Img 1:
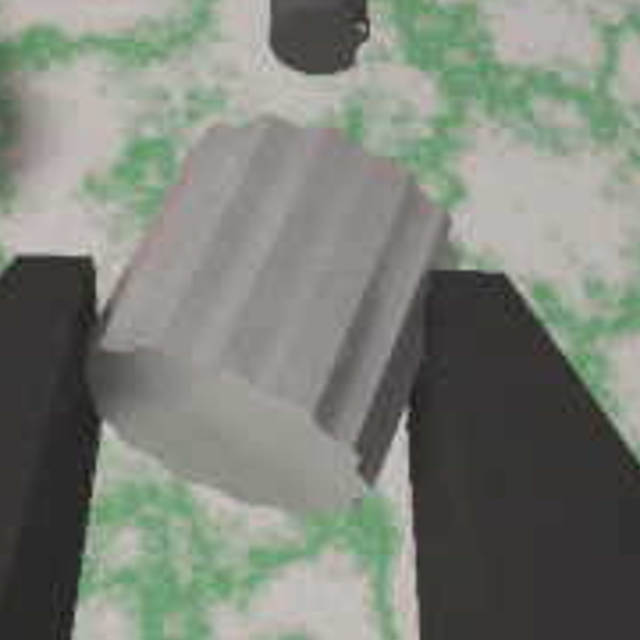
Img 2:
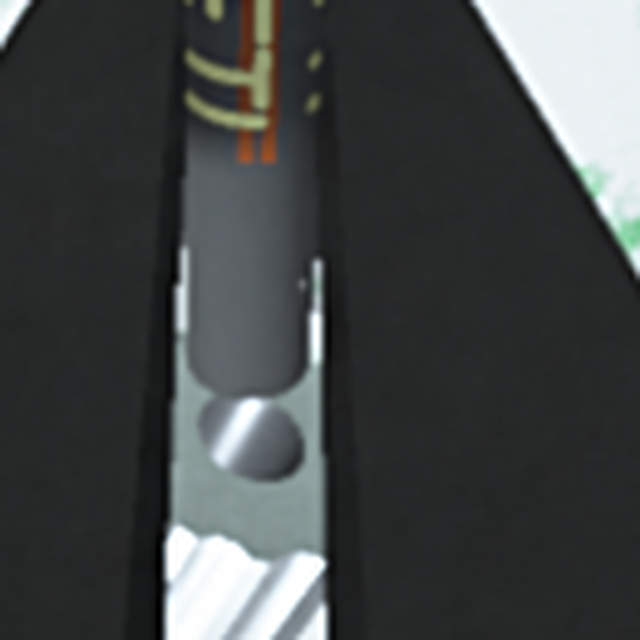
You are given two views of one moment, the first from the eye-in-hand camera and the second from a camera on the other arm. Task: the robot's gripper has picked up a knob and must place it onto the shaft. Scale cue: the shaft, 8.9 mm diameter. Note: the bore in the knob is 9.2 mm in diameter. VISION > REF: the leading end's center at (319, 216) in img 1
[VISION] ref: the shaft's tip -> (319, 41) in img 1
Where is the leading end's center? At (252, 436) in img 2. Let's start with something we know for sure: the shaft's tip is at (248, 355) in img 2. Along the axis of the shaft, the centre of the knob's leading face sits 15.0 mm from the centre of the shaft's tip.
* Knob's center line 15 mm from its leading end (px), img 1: (253, 362)
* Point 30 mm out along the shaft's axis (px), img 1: (317, 338)
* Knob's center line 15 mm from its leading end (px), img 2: (191, 540)
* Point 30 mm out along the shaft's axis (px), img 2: (246, 602)
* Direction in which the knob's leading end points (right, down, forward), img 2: [0.37, -0.77, -0.52]
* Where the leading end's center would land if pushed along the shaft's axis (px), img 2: (254, 301)
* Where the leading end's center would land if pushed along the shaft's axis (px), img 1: (319, 84)

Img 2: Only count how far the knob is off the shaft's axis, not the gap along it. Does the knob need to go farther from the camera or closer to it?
Closer to the camera, by 5.7 mm.

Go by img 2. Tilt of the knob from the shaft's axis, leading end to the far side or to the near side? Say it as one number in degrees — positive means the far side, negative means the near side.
-1

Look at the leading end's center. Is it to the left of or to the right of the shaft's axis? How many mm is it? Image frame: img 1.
Right, 0.1 mm
